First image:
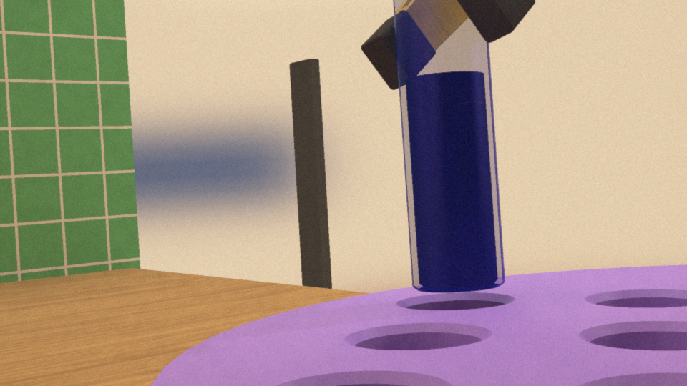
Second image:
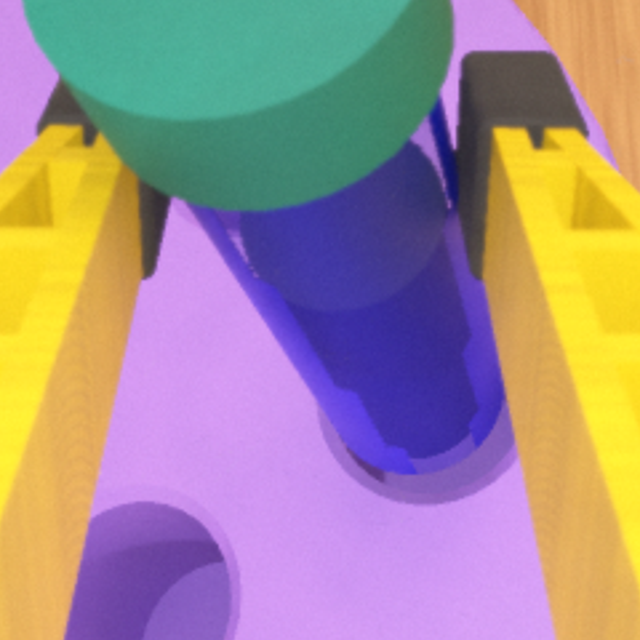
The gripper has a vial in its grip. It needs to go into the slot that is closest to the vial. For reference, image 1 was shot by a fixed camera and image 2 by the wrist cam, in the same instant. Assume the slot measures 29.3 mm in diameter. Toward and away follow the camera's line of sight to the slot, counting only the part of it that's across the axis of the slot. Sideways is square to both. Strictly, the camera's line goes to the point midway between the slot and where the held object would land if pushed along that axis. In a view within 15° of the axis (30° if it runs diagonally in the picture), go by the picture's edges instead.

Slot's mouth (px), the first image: (455, 300)
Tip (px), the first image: (458, 287)
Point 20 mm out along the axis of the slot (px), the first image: (451, 230)
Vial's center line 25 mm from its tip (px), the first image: (452, 198)
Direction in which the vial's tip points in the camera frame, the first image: [0.07, 1.00, 0.00]
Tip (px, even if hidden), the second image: (415, 385)
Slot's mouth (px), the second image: (426, 388)
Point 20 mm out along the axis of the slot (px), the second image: (405, 342)
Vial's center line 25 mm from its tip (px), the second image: (389, 325)
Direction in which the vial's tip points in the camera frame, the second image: [0.17, 0.51, 0.84]
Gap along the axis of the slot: 4 mm
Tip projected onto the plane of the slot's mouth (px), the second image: (419, 393)
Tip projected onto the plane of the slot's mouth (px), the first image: (459, 300)
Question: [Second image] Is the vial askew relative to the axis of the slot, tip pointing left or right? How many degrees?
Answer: 1° left
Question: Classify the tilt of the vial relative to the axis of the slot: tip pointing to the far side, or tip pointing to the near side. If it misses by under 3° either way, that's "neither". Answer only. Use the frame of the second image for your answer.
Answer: neither
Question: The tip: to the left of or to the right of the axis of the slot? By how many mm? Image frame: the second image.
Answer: 1 mm left
